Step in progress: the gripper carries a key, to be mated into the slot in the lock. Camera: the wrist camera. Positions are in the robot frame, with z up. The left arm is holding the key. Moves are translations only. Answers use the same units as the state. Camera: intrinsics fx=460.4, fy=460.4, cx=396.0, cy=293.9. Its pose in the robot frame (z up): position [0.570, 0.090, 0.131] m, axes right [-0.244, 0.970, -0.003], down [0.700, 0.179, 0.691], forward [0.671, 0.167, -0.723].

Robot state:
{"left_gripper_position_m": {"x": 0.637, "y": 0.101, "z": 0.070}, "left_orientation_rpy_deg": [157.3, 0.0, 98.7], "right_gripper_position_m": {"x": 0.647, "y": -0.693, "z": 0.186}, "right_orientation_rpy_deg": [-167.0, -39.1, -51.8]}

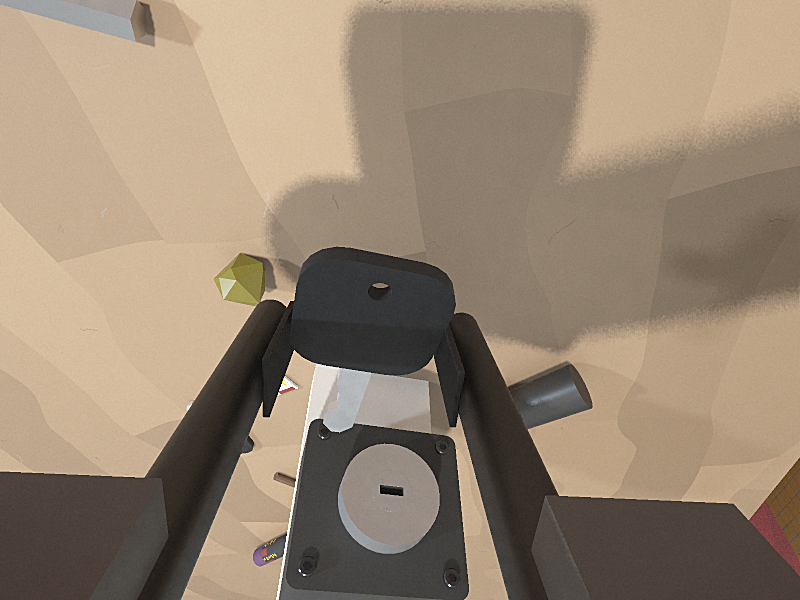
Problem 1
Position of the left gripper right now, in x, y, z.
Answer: {"x": 0.637, "y": 0.101, "z": 0.070}

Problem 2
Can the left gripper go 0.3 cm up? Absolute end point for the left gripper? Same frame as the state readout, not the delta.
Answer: {"x": 0.637, "y": 0.101, "z": 0.073}
